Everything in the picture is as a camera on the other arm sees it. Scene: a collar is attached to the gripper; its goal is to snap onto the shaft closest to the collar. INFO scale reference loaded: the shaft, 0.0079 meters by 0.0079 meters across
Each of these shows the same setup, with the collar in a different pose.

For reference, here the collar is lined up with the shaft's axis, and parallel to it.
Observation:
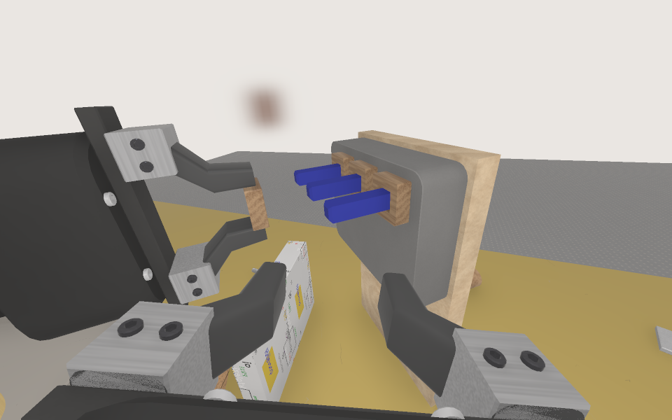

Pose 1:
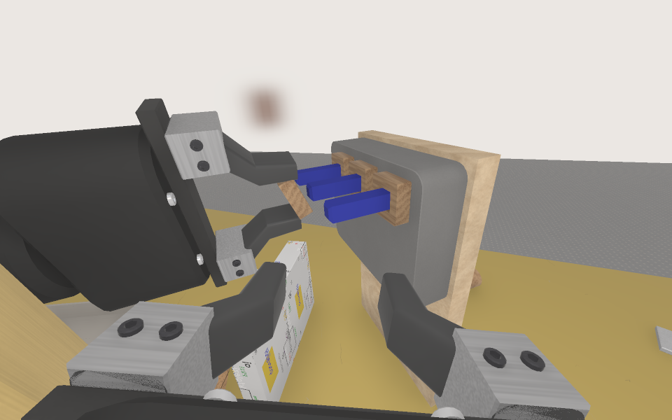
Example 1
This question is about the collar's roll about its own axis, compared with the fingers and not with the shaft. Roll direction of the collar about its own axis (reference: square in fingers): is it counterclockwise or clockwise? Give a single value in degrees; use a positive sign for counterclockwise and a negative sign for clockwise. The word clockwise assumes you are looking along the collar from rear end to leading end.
22
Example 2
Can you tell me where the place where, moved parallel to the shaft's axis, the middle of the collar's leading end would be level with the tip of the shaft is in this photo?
[307, 189]

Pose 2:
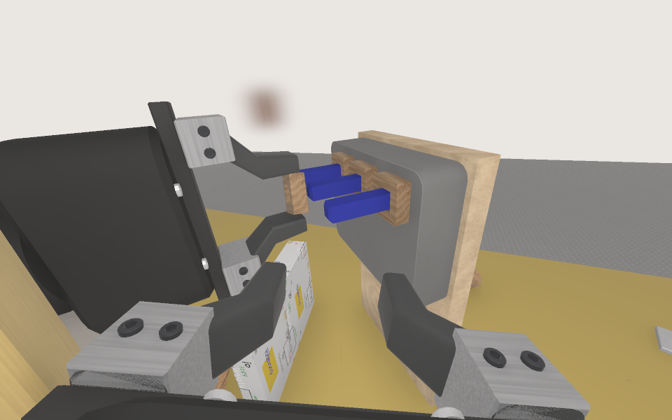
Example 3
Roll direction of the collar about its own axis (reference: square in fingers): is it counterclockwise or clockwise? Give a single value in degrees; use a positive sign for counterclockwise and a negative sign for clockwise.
19
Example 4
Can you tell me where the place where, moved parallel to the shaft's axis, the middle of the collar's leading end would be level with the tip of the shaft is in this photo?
[307, 191]

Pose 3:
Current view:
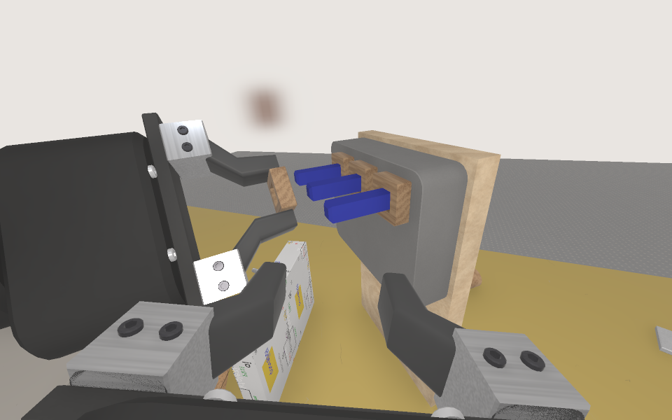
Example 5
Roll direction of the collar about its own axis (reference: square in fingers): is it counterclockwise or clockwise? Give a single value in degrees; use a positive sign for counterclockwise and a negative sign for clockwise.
0
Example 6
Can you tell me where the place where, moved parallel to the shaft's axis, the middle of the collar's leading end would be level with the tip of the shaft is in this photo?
[307, 187]

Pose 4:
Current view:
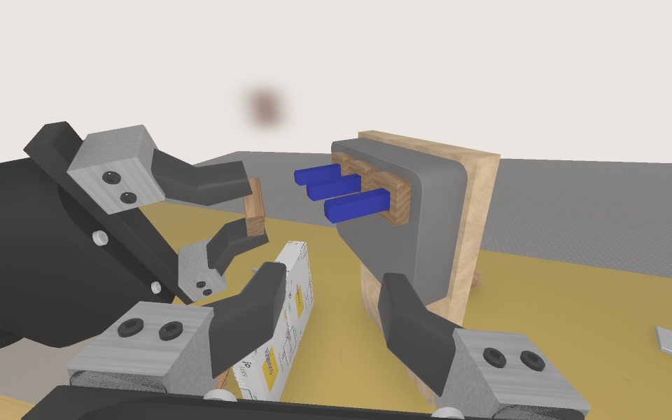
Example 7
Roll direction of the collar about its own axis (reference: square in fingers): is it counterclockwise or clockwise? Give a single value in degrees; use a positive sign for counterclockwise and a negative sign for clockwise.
-19
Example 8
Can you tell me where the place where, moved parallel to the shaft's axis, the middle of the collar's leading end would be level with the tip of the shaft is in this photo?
[311, 196]

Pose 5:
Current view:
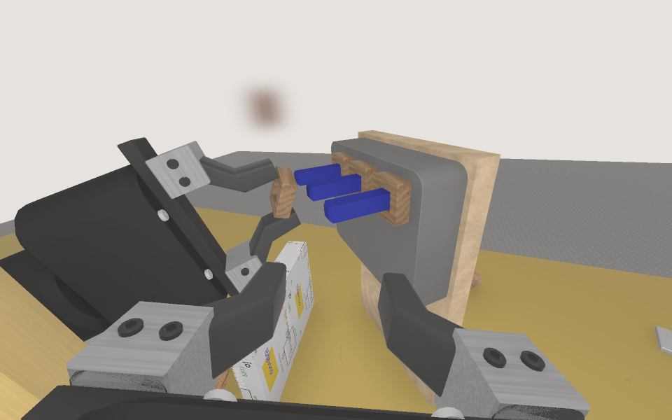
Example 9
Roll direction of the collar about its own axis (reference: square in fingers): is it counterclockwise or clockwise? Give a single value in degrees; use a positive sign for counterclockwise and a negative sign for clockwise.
-16
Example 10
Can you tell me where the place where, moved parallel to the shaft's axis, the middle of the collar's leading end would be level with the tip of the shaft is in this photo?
[305, 189]

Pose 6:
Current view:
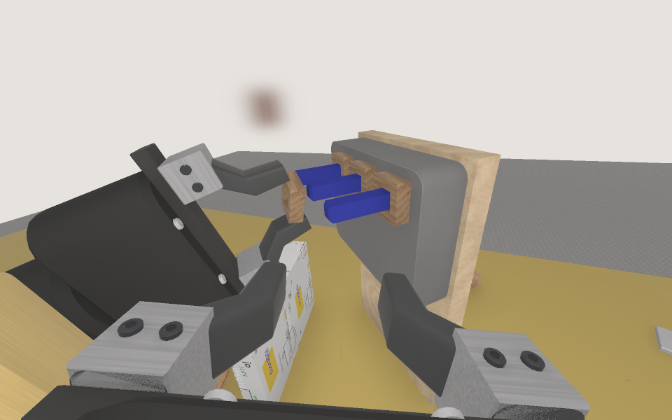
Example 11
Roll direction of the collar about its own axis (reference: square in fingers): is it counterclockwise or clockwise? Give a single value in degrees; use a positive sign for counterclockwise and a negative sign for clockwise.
-13
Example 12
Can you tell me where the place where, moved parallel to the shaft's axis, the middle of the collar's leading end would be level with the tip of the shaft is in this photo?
[306, 194]
